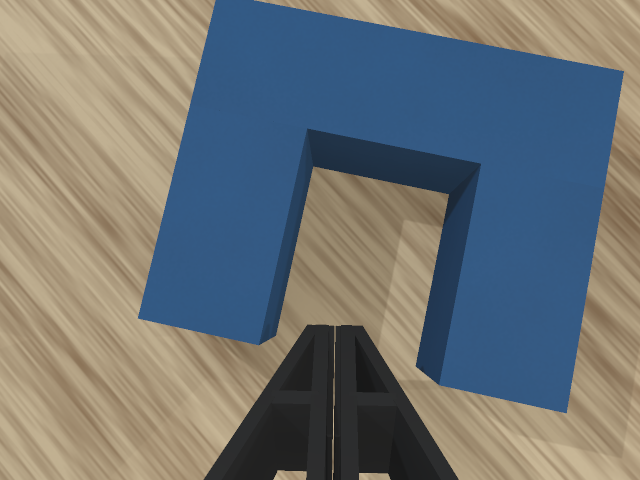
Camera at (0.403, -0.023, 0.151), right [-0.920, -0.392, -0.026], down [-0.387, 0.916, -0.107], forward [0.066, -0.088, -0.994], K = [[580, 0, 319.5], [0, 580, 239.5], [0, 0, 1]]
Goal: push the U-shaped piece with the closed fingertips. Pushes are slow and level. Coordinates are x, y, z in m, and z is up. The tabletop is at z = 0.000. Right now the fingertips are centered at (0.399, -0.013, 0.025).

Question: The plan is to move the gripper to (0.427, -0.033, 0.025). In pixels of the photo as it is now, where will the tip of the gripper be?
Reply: (253, 215)

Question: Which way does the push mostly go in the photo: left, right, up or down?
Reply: up

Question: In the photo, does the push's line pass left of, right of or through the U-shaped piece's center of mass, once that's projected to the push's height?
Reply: Left of it

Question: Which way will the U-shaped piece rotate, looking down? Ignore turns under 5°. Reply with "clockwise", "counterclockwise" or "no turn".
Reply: clockwise
